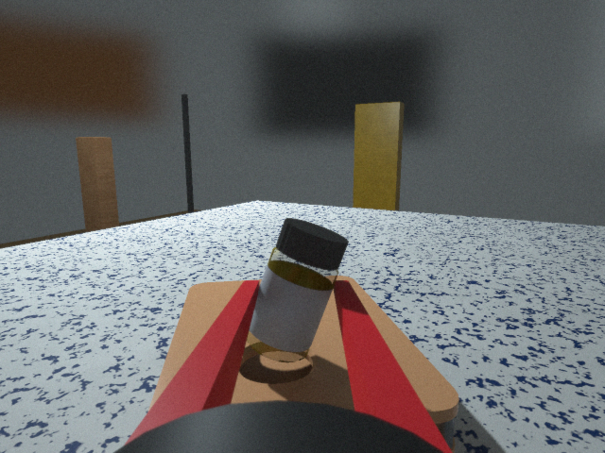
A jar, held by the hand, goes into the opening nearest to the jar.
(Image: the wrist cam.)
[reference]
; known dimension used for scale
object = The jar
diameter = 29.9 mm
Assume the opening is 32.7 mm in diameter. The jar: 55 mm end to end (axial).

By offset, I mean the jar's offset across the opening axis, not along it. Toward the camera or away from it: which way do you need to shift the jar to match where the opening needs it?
Toward

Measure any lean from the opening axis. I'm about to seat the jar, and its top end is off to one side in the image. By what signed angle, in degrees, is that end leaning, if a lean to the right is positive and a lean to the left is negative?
19°
